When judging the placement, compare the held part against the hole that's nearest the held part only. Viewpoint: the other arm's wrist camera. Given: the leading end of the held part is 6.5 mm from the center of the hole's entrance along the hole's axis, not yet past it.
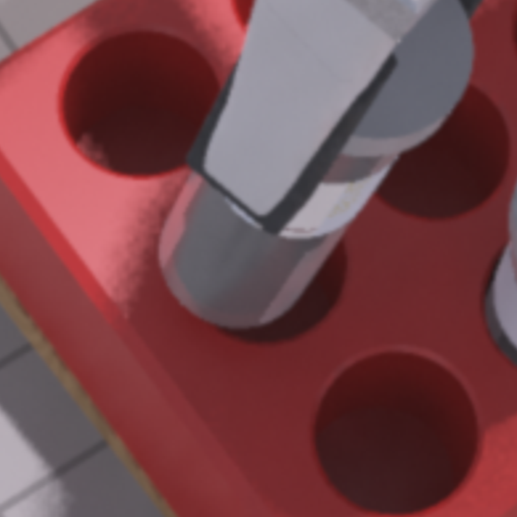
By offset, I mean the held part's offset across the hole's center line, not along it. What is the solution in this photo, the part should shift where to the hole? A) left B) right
B
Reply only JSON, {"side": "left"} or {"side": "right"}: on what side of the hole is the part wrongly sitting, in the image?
{"side": "left"}
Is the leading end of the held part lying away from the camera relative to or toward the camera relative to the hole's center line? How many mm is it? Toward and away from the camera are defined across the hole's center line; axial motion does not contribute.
toward, 2 mm
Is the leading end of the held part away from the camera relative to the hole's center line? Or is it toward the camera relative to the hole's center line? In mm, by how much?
toward, 2 mm
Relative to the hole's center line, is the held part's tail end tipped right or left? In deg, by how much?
right, 10 degrees
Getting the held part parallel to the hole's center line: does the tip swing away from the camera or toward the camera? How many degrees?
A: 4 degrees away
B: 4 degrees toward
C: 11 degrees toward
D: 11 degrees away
A
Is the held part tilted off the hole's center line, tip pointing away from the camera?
no
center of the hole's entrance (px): (267, 261)
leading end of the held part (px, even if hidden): (233, 256)
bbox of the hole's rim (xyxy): [185, 185, 347, 340]
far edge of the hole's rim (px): (276, 185)
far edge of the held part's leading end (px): (241, 193)
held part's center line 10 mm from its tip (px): (249, 230)
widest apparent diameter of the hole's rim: 162 px
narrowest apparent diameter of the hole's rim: 154 px
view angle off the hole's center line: 18 degrees
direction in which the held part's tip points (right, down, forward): [-0.34, 0.49, 0.80]
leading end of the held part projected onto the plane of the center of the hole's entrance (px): (232, 271)
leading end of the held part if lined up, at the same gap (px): (269, 247)
